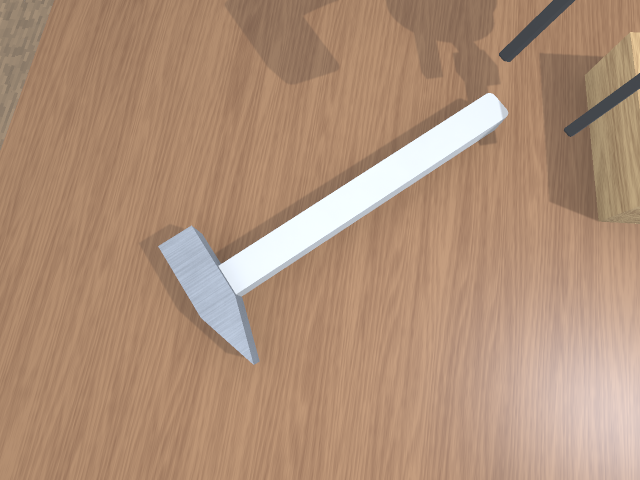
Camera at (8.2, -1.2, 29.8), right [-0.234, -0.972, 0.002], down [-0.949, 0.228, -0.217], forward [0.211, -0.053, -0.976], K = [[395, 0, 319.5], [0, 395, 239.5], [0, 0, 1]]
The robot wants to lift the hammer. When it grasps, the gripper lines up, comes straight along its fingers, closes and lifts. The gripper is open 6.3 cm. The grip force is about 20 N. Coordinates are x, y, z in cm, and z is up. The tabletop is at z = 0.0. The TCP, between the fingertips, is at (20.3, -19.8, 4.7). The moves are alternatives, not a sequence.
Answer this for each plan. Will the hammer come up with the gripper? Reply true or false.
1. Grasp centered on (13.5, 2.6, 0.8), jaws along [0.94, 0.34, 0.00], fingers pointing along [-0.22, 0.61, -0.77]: true
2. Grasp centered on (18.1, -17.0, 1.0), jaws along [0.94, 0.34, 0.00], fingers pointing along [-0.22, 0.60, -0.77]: false
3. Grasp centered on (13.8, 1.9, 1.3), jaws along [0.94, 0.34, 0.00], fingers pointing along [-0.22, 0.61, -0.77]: true
